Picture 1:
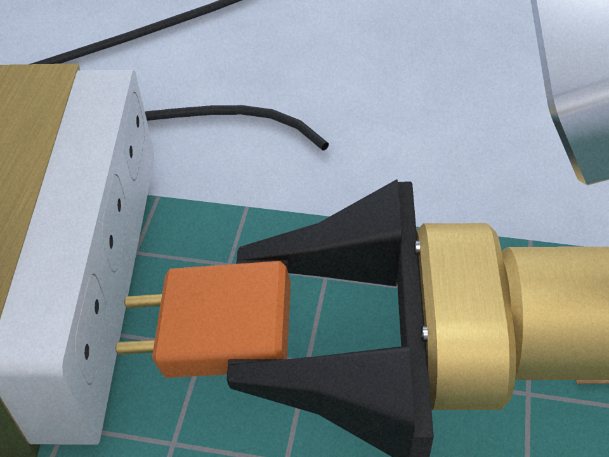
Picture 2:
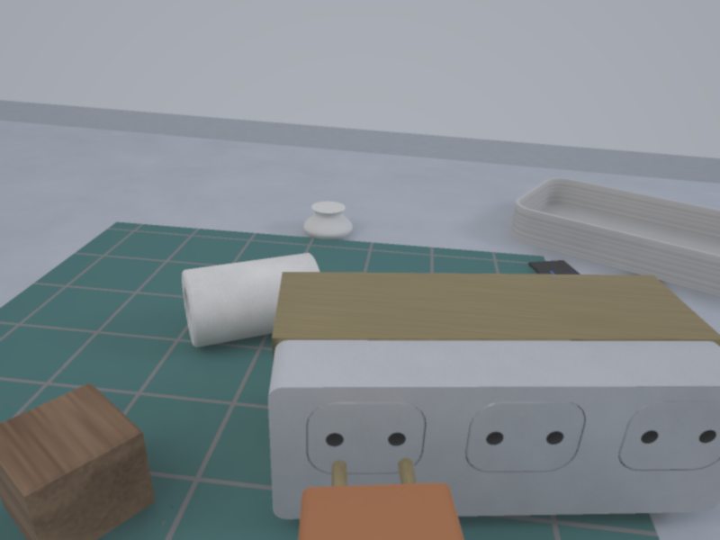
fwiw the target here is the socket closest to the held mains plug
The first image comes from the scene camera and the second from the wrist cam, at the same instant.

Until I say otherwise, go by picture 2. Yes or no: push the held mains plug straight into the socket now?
No. Swing the held mains plug's back end 7° to the far side, pivoting on its tip. Turn it 2° clockwise, as seen from its back end. Shift the held mains plug 1.3 mm left. Then slide it straight in.
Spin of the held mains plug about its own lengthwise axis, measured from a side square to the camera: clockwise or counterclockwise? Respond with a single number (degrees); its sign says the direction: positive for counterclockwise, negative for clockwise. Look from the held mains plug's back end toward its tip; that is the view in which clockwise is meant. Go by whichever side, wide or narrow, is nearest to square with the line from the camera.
-5
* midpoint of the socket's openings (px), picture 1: [91, 328]
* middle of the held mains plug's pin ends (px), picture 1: [121, 324]
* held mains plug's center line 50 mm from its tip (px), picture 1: [260, 316]
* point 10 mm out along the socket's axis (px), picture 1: [120, 328]
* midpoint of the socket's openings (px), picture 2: [365, 439]
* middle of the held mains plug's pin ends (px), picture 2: [372, 464]
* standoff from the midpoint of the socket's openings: 10.5 mm
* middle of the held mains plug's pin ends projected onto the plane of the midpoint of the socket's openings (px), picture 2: [369, 438]
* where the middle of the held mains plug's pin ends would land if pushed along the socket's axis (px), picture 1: [92, 325]
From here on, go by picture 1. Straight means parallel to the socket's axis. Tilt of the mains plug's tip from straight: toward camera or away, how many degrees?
Away, 6°
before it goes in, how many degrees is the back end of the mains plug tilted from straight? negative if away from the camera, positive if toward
+6°
